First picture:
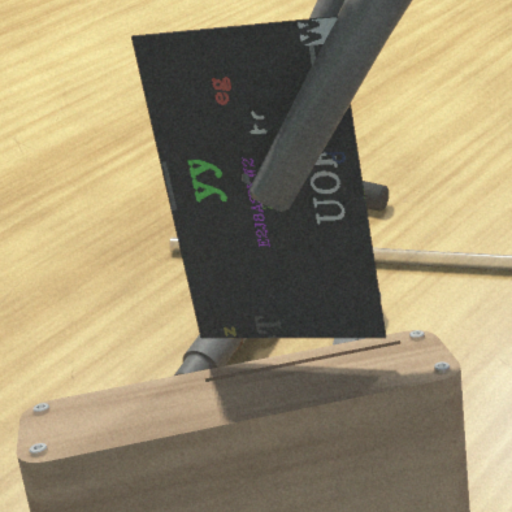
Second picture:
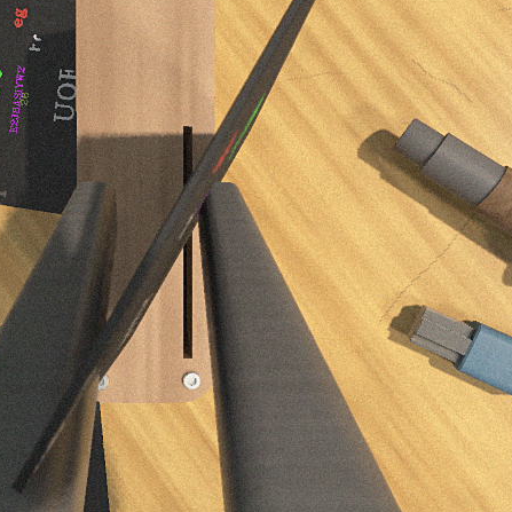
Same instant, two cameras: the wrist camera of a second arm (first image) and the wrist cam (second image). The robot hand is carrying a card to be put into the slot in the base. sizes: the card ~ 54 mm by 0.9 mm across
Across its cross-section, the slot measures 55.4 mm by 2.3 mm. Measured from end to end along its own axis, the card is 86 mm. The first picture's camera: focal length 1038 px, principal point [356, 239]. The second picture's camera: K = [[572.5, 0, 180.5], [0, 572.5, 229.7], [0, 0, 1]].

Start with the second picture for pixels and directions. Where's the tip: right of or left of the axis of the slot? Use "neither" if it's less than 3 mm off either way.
neither
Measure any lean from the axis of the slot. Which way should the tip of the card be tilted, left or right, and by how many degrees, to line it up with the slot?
Left, 2 degrees
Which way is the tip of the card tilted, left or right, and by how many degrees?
Right, 2 degrees
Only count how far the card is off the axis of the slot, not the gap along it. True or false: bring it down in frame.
True
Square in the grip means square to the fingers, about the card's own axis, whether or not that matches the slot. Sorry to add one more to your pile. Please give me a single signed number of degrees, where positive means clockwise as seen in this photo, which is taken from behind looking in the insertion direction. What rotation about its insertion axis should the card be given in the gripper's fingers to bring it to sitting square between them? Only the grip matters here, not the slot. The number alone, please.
-30
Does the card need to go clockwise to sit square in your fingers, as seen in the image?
No
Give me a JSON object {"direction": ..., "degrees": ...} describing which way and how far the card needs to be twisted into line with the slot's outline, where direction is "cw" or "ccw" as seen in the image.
{"direction": "ccw", "degrees": 30}
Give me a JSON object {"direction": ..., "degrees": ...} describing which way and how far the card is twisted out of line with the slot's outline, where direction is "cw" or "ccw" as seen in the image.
{"direction": "cw", "degrees": 30}
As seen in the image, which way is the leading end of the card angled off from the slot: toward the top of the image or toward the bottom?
bottom
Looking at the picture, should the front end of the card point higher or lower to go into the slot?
higher
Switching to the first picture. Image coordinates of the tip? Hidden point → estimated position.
[291, 337]
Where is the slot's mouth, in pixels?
[305, 360]
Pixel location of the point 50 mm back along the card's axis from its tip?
[257, 166]
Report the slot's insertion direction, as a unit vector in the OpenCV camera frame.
[0.09, 0.94, 0.34]
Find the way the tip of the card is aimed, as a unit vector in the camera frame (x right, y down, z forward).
[0.14, 0.91, 0.38]
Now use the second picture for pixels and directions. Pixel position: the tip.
[190, 230]
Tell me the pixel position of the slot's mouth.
[187, 242]
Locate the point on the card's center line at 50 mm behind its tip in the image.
[193, 212]
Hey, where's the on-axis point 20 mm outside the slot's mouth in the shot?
[191, 246]
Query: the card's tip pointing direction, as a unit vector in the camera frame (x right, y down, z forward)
[0.01, 0.05, 1.00]
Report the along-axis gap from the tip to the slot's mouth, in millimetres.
8 mm
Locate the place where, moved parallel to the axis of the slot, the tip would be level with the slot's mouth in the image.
[189, 230]
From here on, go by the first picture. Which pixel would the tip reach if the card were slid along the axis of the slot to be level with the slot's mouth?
[294, 362]
